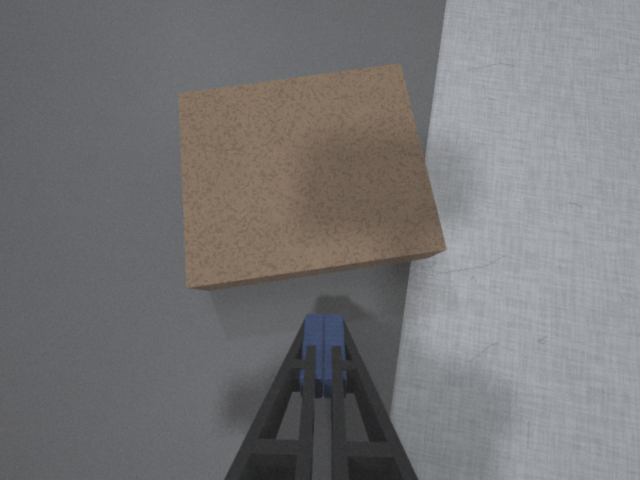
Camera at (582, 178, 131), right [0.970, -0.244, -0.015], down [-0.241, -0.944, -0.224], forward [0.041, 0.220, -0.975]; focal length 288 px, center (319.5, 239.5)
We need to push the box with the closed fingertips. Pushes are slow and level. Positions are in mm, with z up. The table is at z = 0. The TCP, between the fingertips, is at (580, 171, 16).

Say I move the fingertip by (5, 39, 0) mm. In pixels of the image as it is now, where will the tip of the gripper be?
(311, 227)

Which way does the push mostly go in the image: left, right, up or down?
up

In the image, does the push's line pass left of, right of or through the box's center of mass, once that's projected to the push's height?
Through it

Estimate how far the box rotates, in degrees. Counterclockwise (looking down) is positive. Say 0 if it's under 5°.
0
